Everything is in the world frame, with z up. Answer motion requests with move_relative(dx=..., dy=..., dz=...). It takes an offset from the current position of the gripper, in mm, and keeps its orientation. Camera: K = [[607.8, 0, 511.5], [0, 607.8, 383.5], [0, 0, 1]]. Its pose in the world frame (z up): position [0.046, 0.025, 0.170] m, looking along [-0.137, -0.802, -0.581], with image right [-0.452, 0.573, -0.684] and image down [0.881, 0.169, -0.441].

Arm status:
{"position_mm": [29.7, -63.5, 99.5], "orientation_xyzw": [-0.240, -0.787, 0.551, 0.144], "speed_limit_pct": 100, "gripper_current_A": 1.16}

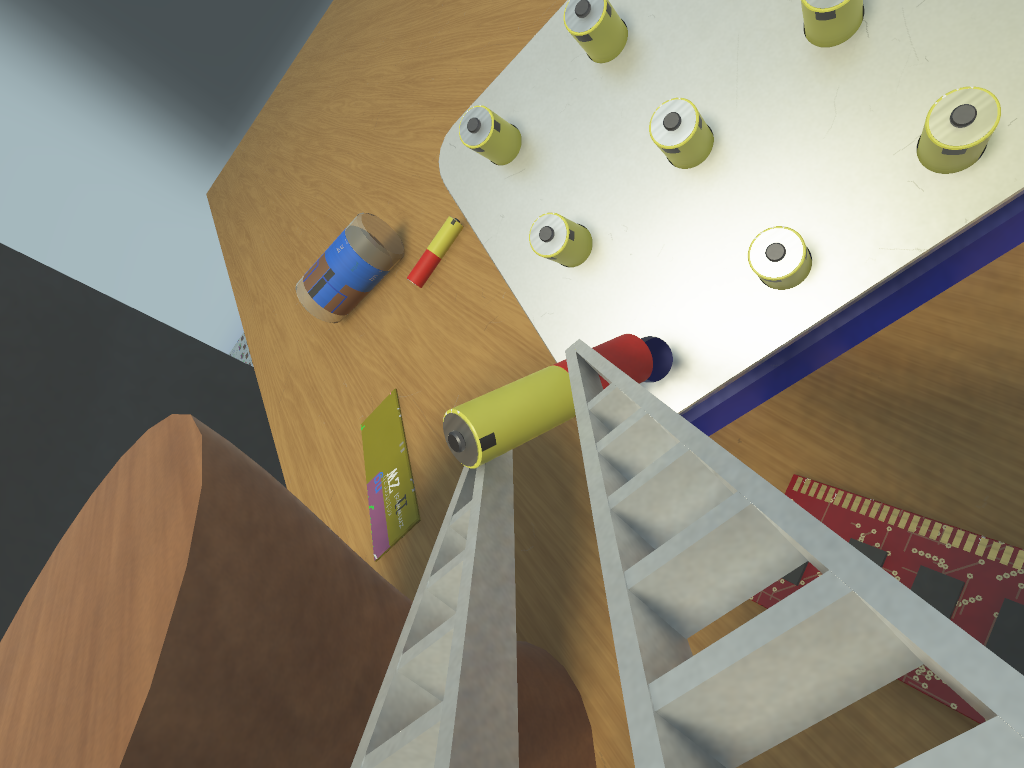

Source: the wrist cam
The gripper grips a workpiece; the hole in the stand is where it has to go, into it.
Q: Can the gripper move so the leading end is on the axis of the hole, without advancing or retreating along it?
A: move_relative(dx=0.9, dy=-2.9, dz=1.0)

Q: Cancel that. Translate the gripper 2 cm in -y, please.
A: move_relative(dx=0.0, dy=-20.0, dz=0.0)

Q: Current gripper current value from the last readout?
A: 1.16 A
